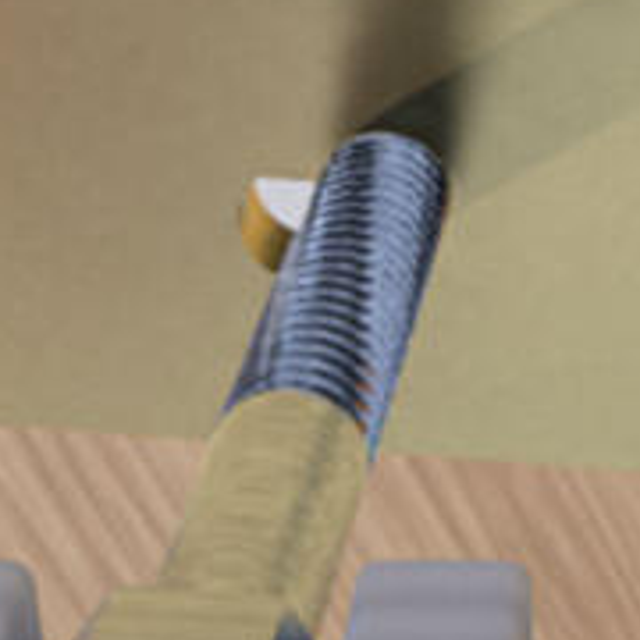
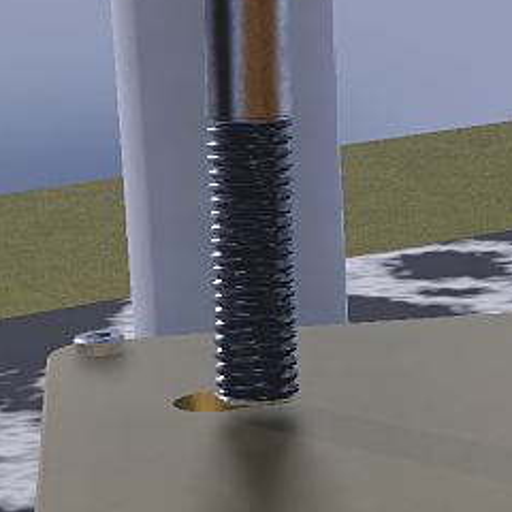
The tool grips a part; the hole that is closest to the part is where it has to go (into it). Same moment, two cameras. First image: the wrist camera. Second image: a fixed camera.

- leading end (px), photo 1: (386, 189)
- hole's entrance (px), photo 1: (307, 224)
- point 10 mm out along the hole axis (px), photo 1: (275, 322)
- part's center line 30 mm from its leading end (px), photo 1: (271, 511)
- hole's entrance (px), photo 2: (217, 401)
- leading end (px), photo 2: (257, 397)
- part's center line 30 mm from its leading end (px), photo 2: (248, 71)
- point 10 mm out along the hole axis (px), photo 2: (210, 296)
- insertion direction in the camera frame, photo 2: [0.05, 0.98, 0.17]
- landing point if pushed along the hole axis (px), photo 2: (257, 410)
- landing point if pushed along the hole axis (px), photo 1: (389, 179)
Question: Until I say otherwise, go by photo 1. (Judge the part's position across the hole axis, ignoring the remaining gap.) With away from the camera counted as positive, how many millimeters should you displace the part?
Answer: 4.5 mm
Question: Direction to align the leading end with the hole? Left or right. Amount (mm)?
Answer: left, 3.8 mm
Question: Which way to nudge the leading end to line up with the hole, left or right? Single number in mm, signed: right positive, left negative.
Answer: -3.8
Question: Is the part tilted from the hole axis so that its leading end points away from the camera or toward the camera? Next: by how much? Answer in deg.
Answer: away, 1°
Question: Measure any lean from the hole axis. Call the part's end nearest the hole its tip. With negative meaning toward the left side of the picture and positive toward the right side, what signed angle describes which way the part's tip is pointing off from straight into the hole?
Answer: +2°
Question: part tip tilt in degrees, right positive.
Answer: 2
